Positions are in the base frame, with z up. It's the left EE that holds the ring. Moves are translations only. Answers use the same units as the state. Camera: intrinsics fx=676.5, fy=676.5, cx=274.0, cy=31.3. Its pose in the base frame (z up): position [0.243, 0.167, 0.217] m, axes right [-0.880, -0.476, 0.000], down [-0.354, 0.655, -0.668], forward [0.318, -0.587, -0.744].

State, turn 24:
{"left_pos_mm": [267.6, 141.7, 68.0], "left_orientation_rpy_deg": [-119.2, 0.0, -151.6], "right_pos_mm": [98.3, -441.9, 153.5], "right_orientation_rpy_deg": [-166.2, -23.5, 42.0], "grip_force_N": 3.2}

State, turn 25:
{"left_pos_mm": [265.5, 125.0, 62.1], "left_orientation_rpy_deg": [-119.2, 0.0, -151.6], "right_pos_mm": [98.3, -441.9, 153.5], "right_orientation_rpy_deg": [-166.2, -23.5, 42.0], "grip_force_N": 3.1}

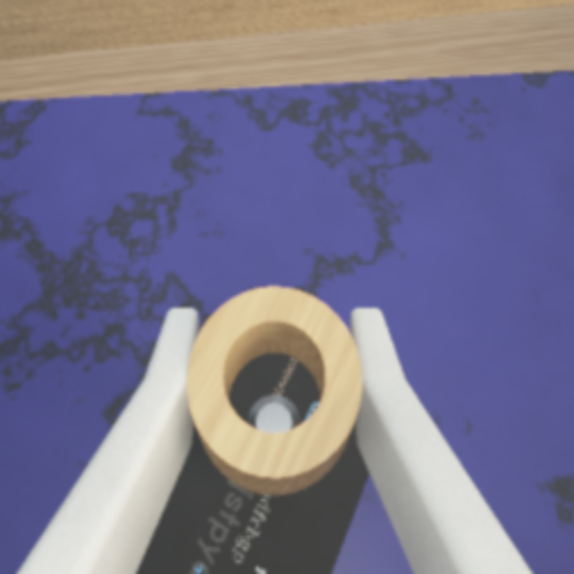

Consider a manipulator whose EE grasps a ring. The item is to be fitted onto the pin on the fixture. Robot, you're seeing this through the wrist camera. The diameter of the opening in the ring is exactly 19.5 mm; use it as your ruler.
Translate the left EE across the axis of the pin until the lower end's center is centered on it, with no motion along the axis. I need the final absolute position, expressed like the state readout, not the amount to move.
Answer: [263.7, 128.5, 62.1]
